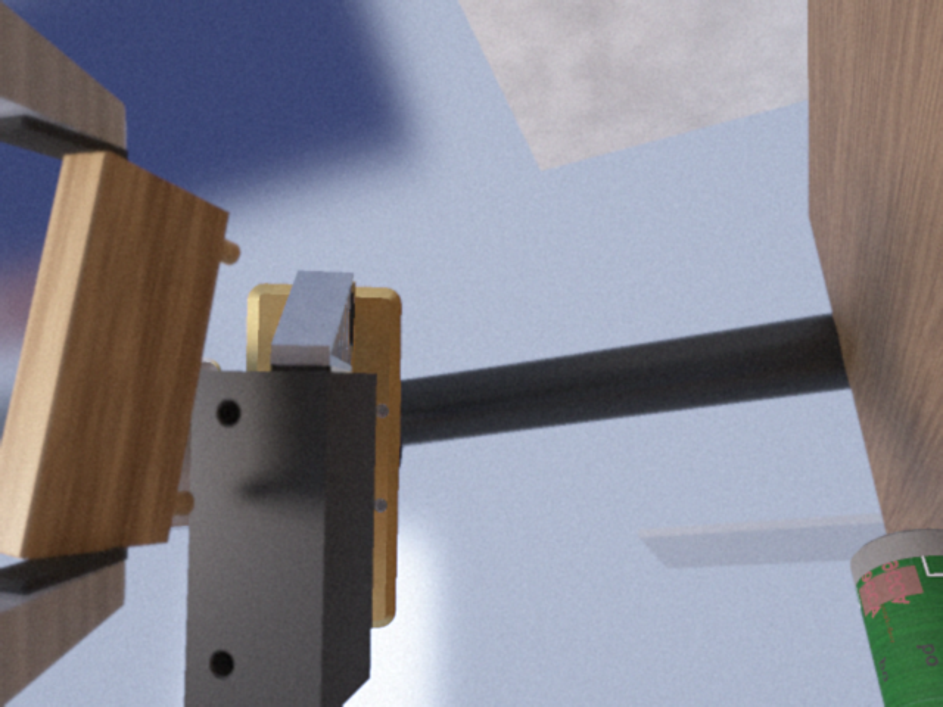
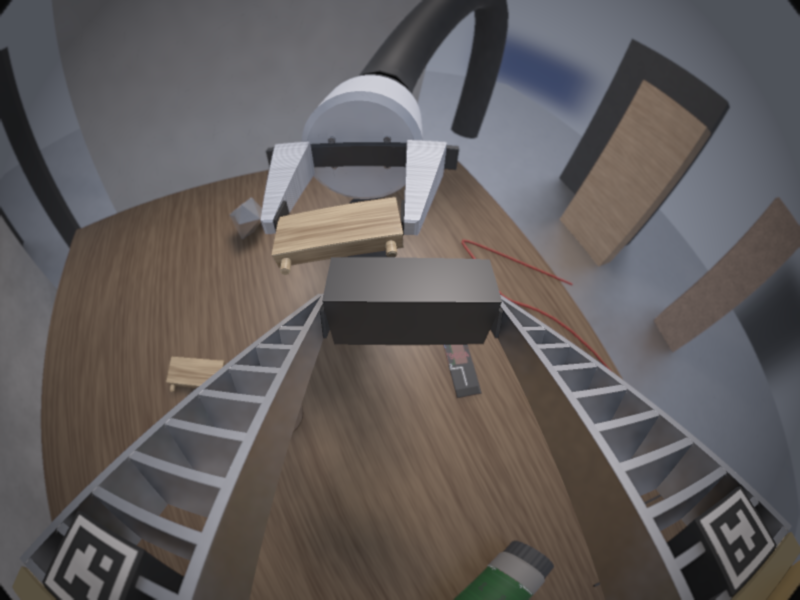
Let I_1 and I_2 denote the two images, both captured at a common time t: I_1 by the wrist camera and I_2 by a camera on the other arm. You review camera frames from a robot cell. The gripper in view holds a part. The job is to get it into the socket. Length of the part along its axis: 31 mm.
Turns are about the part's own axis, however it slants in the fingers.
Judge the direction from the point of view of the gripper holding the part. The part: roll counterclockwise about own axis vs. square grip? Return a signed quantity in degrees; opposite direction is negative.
-5

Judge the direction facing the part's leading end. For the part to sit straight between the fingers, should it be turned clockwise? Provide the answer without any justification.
yes

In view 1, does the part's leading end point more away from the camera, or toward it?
away
